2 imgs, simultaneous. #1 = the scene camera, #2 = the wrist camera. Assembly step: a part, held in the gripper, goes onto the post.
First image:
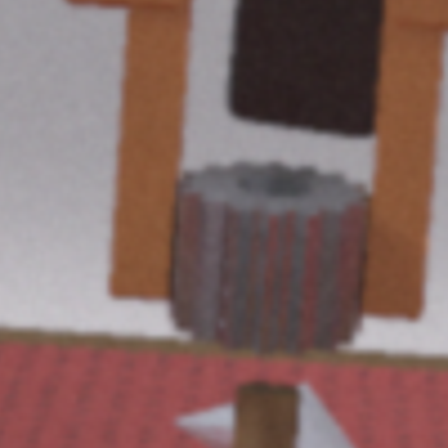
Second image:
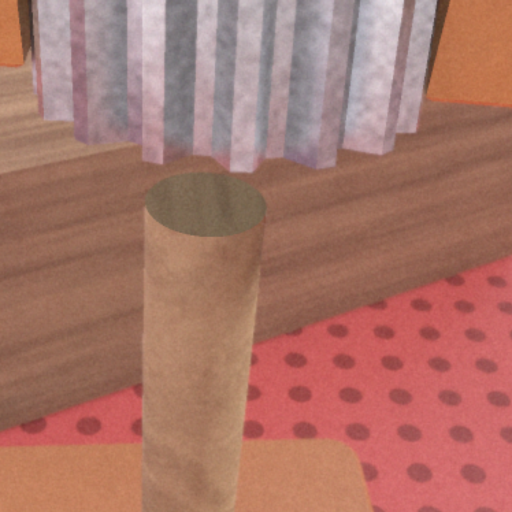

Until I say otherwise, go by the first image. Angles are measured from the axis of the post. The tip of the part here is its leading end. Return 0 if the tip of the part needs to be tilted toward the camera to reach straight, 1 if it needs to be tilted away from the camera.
0

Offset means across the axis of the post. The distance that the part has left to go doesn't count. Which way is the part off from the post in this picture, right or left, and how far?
Left, 1 mm

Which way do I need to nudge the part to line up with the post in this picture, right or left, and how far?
Right, 1 mm

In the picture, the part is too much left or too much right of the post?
Too much left
